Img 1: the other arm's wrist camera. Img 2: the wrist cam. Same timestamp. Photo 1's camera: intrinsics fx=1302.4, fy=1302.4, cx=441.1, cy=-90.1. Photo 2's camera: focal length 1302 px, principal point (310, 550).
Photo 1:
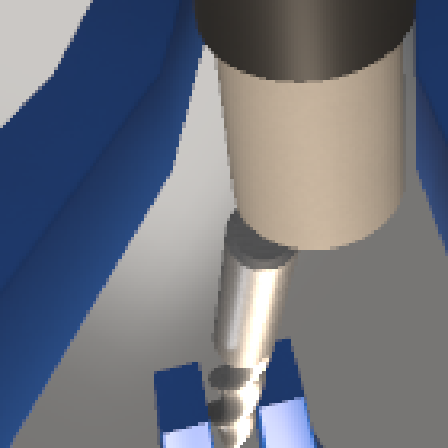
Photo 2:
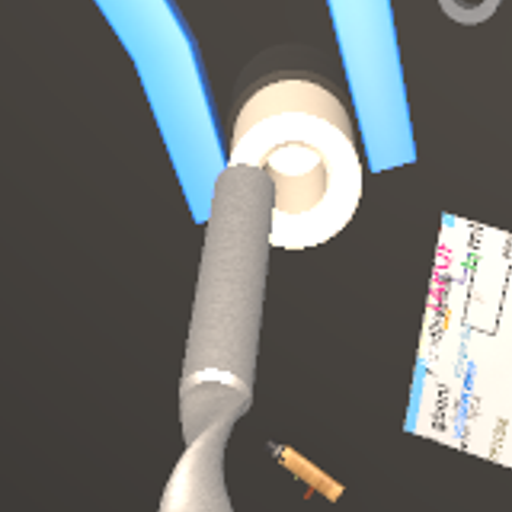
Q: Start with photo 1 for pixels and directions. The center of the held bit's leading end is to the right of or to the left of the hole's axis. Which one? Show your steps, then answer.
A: Leading end at (264, 230), hole at (319, 180)
Gap along the axis ≈ 5.8 mm
Pushed straight in, it lands at (260, 199)
Its miss has a component of 60.3 px to the left
Scale that way ≈ 8.37 px/mm
Offset = 60.3 / 8.37 = 7.2 mm
Answer: left

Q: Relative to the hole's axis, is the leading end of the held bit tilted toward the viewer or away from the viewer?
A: toward

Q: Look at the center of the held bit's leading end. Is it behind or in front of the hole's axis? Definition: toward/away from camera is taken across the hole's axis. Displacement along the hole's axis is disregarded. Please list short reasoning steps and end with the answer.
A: Photo 1: leading end at (264, 230), hole at (319, 180)
Photo 2: leading end at (245, 186), hole at (294, 182)
Let g be the gap along the axis, d the offset away from photo 1's camera, and s the offset to the right in photo 1
s ≈ -7.2 mm
In photo 1 it looks 5.4 mm out along the axis: 0.66 g - 0.75 d - 0.02 s = 5.4
In photo 2 it looks 0.5 mm out along the axis: 0.24 g + 0.96 d - 0.11 s = 0.5
Solving: g = 5.9 mm, d = -1.8 mm
Answer: in front

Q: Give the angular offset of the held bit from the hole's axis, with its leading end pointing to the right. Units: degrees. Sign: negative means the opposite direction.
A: 7
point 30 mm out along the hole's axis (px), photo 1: (330, 330)
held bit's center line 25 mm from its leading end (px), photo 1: (252, 294)
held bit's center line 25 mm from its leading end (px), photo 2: (230, 293)
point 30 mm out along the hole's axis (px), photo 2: (295, 238)
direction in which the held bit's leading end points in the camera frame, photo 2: [0.06, -0.77, 0.63]
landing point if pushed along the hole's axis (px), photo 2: (246, 176)

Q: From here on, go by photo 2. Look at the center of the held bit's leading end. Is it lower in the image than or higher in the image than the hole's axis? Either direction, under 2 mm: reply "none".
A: none

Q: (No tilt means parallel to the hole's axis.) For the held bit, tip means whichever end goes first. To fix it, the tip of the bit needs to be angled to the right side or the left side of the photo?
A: It needs to be angled to the left side.

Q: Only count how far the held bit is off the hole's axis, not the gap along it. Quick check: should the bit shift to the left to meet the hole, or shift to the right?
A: It should shift to the right.
